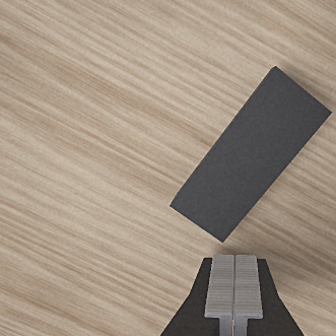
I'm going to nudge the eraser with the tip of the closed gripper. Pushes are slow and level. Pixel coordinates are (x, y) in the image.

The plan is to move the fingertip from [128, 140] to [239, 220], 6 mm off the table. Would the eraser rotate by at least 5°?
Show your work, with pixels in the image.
In the image, it goes mostly right.
The center of mass is at [246, 157].
The push's line passes below the center of mass.
Pushing right, below the center of mass, turns it counterclockwise.
Answer: Yes.
